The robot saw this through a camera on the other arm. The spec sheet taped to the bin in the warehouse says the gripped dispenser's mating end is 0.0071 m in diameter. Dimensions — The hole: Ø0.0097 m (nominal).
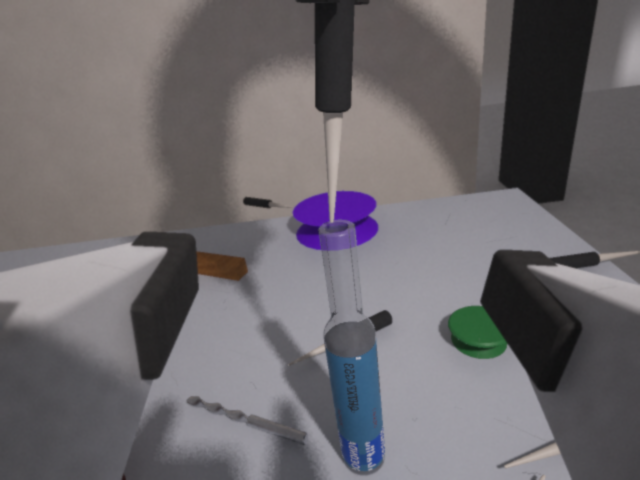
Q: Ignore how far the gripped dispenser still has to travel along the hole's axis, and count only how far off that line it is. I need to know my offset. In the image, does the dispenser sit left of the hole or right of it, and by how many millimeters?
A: Left of it, 2 mm
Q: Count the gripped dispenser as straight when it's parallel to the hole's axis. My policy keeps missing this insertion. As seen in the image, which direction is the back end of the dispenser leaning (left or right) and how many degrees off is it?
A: Right, 7.1 degrees
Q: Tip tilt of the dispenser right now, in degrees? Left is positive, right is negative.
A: +7.1°
